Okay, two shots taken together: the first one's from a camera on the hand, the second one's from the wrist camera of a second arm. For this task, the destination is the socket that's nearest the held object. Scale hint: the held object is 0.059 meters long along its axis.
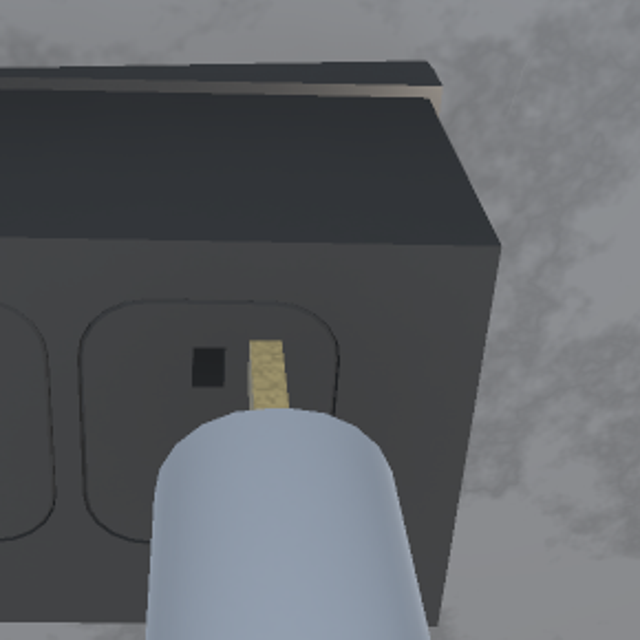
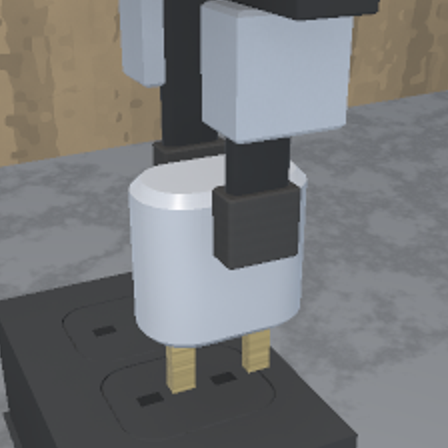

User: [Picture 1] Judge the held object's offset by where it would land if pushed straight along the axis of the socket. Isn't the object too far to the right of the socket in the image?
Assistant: Yes
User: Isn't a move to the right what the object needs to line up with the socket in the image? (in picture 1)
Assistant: No
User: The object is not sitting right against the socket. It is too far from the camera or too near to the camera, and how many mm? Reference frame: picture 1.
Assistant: Too near to the camera, by 6.0 mm.
